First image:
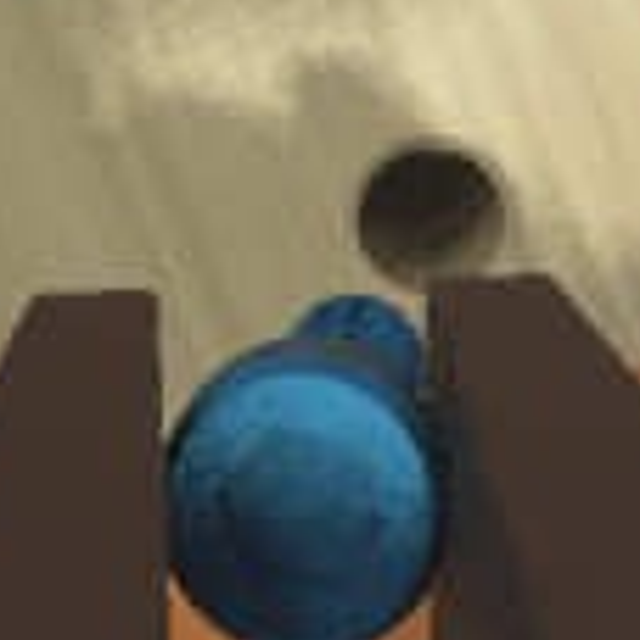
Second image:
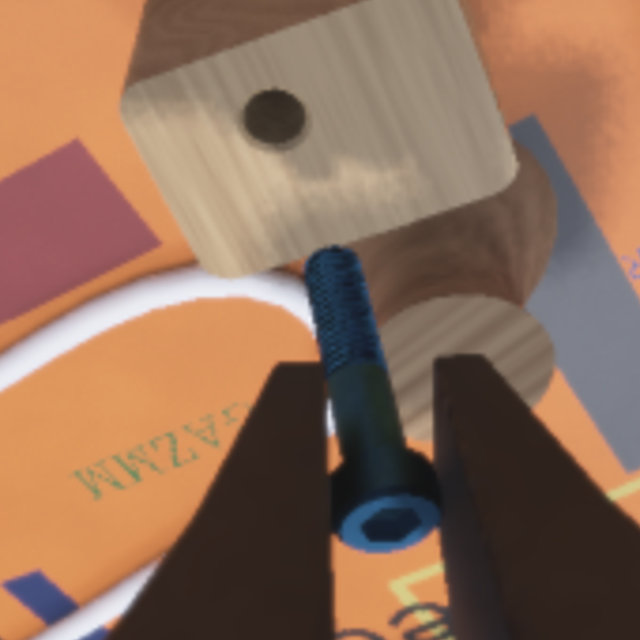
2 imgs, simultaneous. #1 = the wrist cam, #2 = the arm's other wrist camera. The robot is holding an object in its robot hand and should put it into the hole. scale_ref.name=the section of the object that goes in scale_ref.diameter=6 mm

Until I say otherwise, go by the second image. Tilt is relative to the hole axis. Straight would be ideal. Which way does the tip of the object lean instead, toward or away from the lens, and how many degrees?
Toward the lens, 5.7°
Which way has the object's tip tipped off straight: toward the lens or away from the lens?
Toward the lens, by 5.7°.
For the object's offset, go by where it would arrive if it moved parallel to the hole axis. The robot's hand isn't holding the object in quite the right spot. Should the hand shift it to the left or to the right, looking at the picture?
It should shift it to the left.
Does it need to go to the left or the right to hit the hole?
left
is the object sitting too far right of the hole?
yes
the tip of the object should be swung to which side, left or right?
right
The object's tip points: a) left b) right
a
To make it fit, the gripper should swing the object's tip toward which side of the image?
Right
